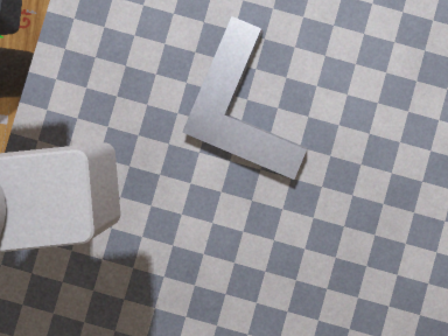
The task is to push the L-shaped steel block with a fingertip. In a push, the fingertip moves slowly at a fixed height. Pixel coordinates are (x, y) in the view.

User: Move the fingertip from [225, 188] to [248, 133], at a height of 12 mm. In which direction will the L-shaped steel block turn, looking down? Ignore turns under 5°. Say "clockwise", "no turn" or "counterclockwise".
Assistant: counterclockwise
